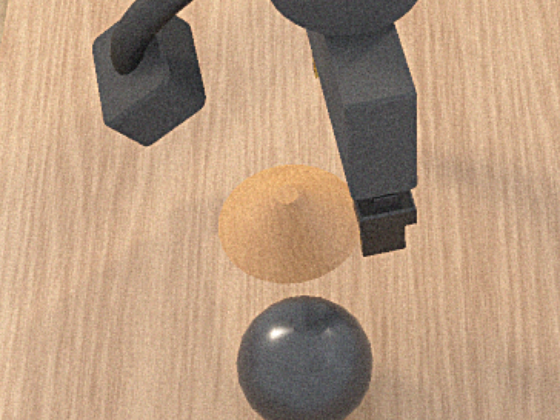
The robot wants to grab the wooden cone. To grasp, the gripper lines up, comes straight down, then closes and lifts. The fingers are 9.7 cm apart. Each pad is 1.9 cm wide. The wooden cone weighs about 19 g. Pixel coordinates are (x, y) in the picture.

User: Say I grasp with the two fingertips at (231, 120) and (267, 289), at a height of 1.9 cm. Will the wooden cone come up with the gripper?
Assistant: No.
